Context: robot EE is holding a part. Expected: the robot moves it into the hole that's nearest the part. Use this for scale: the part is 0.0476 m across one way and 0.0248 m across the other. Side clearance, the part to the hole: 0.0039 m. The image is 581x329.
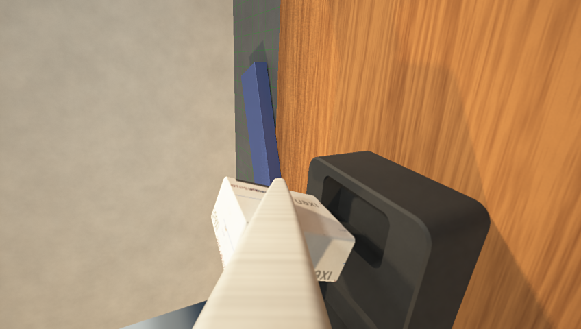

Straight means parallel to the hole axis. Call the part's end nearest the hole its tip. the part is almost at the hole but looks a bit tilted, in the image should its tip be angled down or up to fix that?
its tip should be angled up.

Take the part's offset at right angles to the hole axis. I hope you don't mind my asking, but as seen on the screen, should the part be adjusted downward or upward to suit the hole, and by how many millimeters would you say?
Upward, 4.9 mm

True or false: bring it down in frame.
False

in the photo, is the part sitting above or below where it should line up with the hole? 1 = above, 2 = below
2

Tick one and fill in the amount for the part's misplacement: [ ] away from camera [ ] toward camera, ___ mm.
Away from camera, 3.6 mm

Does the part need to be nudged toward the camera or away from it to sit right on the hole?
Toward it

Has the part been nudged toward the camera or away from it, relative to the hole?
Away from it
